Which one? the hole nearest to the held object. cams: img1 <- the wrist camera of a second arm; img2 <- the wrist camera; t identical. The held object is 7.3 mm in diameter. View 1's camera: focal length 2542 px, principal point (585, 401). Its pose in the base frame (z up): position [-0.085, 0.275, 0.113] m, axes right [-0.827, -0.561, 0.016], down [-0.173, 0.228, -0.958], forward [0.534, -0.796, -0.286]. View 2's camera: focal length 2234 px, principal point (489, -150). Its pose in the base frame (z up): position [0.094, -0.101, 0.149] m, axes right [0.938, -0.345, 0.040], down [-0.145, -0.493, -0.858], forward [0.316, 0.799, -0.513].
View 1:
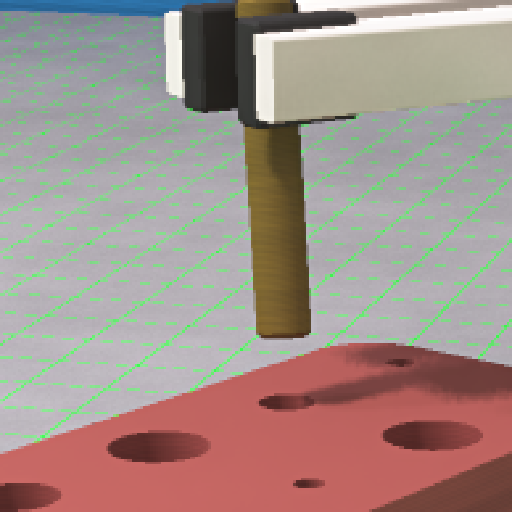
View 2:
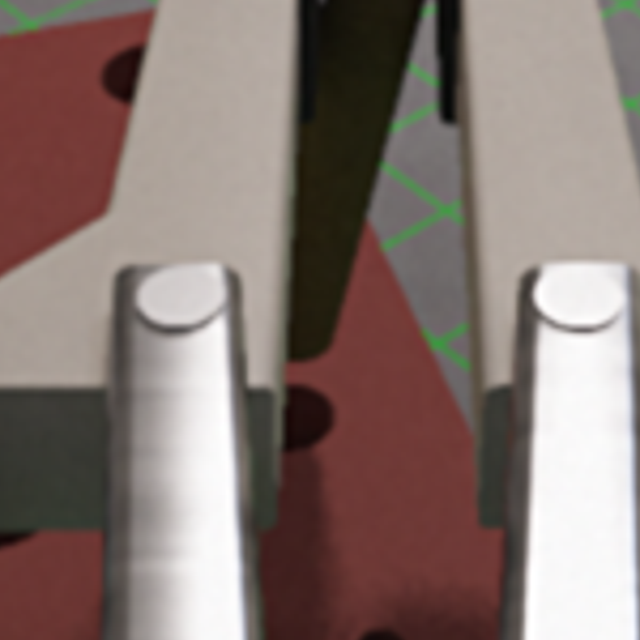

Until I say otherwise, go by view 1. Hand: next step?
Swing the held object's top 2° to the right and 11° nearer to the camera, pivoting on its bottom. Then push it straight in.
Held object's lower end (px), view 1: (284, 337)
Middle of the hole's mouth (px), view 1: (286, 402)
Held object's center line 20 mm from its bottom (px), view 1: (275, 186)
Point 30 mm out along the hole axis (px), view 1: (282, 181)
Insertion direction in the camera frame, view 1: [-0.02, 0.96, 0.29]
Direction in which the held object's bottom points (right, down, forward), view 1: [0.05, 0.99, 0.10]
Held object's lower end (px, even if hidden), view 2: (288, 334)
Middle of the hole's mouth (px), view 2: (289, 416)
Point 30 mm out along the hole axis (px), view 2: (286, 126)
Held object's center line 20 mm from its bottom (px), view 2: (335, 150)
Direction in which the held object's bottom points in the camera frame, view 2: [-0.23, 0.81, 0.55]
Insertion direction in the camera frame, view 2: [-0.04, 0.86, 0.51]
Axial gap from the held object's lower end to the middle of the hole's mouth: 9.0 mm
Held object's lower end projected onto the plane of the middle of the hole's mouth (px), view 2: (289, 415)
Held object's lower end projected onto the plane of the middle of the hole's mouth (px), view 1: (285, 402)
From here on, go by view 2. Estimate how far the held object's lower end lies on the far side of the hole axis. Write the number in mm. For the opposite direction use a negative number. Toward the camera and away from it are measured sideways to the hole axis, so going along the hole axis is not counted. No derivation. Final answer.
0.1
